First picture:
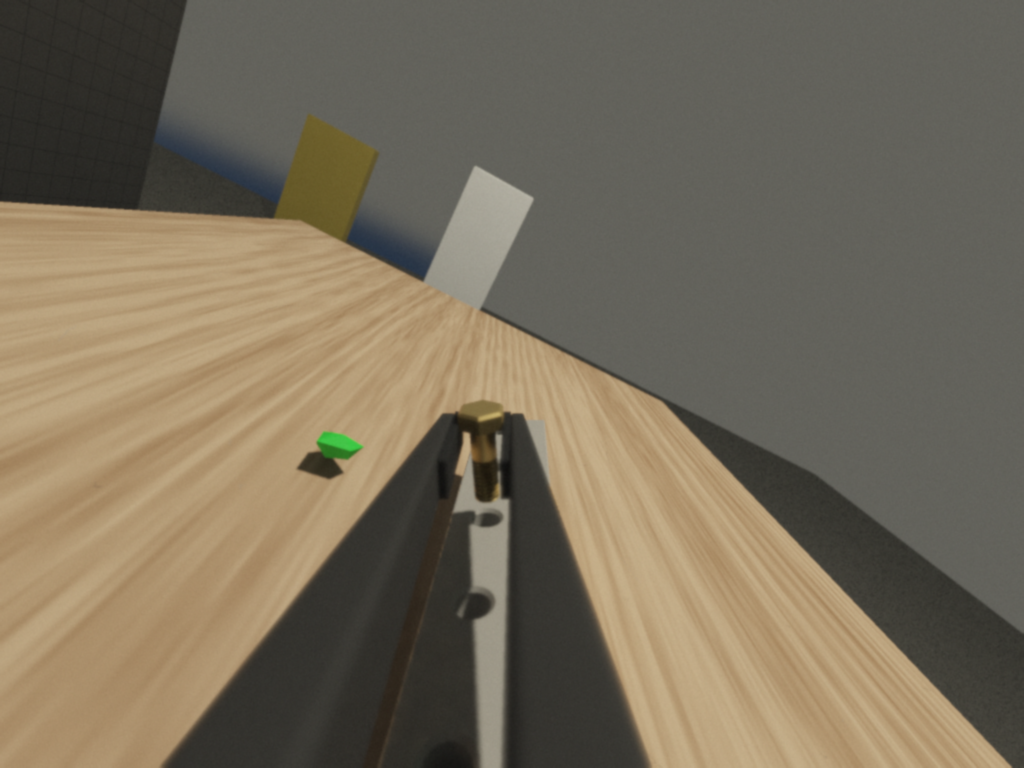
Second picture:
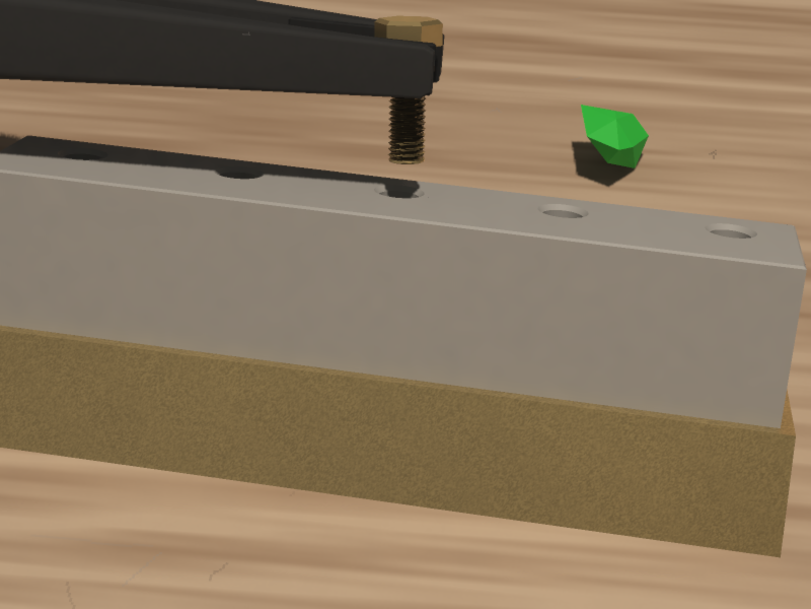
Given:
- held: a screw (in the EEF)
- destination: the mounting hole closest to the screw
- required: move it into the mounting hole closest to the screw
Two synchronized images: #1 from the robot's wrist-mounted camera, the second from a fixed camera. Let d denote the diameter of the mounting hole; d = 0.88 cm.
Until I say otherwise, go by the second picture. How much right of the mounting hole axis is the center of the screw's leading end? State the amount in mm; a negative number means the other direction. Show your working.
Tip at (406, 161), mounting hole at (399, 191)
Gap along the axis ≈ 6.9 mm
Pushed straight in, it lands at (403, 192)
Its miss has a component of 4.7 px right
Scale that way ≈ 4.65 px/mm
Offset = 4.7 / 4.65 = 1.0 mm
Answer: 1.0
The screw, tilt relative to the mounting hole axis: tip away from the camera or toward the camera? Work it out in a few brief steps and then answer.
If it were straight, the screw would be seen about 76° from end-on
It's seen about 79° from end-on
Its rear end leans 79 - 76 = 3° away from the camera, so its tip points toward the camera
Answer: toward
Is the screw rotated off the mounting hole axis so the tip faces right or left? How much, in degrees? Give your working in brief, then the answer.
Tip at (406, 161)
30 mm back along its center line: (408, 19)
If it were straight, that would be at (418, 20)
The difference has a component of 9.9 px left
At about 4.8 px/mm, that's 9.9 / 4.8 = 2.1 mm
Its rear end leans asin(2.1 / 30) = 4° that way, so its tip points right
Answer: right, 4 degrees
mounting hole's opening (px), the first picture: (486, 517)
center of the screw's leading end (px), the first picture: (487, 496)
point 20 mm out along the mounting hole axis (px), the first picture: (485, 459)
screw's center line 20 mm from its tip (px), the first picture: (483, 439)
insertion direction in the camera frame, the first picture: [0.00, 0.96, 0.29]
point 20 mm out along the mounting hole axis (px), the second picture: (406, 99)
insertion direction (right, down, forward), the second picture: [-0.08, 0.95, 0.32]
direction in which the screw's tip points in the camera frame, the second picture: [-0.01, 0.96, 0.27]
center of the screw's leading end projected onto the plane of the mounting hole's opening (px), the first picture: (487, 515)
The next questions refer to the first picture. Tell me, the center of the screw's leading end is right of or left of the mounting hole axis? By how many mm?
right, 0.4 mm
